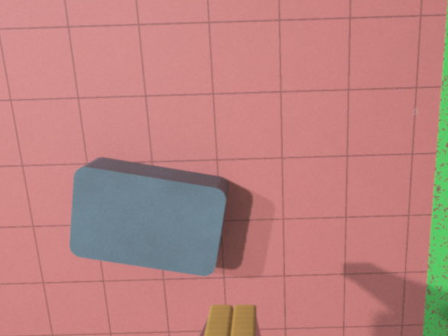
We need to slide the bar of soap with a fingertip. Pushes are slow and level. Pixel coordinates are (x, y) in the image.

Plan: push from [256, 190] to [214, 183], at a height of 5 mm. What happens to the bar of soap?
It slides, and turns counterclockwise by about 10° (seen from above).
